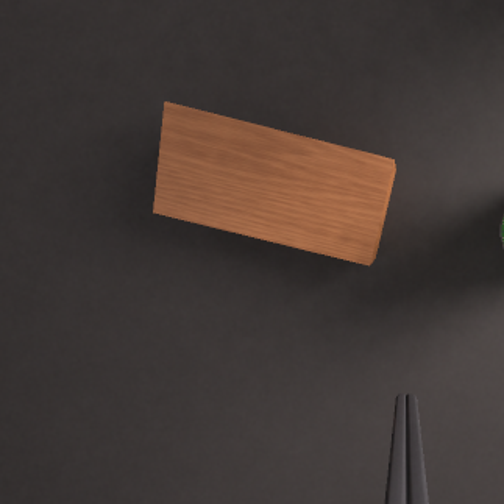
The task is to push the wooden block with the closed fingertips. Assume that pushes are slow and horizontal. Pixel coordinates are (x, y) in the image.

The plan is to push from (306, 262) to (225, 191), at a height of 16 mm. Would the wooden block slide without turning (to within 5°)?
No.
